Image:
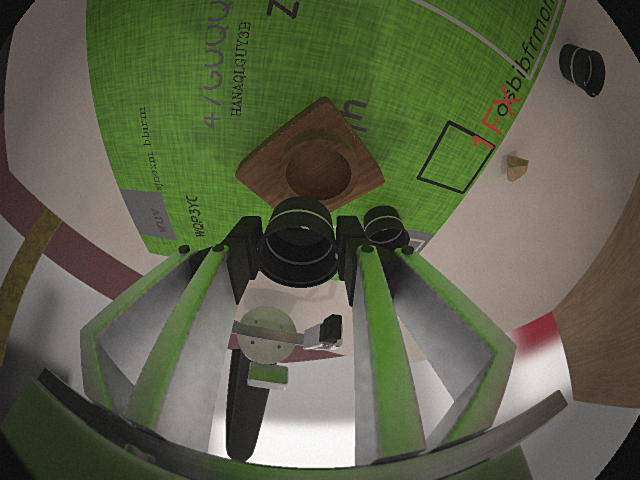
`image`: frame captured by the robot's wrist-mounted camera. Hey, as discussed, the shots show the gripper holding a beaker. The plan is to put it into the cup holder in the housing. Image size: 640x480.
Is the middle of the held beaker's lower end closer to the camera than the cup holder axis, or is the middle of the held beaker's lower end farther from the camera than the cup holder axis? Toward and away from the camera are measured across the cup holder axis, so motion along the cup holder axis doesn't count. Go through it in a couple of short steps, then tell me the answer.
Leading end at [301, 222], cup holder at [318, 175]
Gap along the axis ≈ 28.0 mm
Pushed straight in, it lands at [303, 192]
Its miss has a component of 16.6 px farther from the camera
Scale that way ≈ 1.26 px/mm
Offset = 16.6 / 1.26 = 13.2 mm
Final answer: farther
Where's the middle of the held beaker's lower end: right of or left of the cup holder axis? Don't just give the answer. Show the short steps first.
Leading end at [301, 222], cup holder at [318, 175]
Gap along the axis ≈ 28.0 mm
Pushed straight in, it lands at [303, 192]
Its miss has a component of 14.9 px left
Scale that way ≈ 1.58 px/mm
Offset = 14.9 / 1.58 = 9.4 mm
Final answer: left
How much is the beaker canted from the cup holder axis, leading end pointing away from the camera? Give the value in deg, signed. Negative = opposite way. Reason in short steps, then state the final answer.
If it were straight, the beaker would be seen about 46° from end-on
It's seen about 36° from end-on
Its back end leans 46 - 36 = 10° closer to the camera, so its leading end points farther from the camera
Final answer: 10
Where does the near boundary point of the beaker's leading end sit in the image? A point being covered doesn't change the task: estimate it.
[301, 196]
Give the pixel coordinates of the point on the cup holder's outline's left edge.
[285, 175]
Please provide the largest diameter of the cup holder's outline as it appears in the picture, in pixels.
65
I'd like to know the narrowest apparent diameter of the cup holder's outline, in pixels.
53
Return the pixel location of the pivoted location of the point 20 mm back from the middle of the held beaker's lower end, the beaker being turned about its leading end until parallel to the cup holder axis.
[299, 251]
